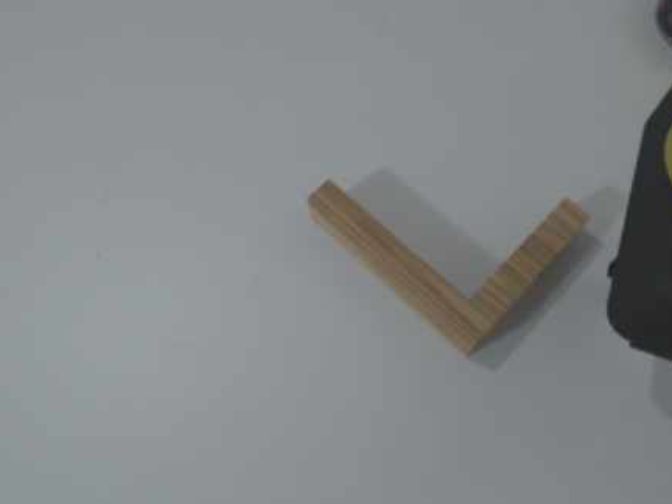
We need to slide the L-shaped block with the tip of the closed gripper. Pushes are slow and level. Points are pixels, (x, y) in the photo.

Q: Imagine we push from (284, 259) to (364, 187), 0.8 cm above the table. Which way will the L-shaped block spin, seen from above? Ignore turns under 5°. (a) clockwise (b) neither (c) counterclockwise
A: a
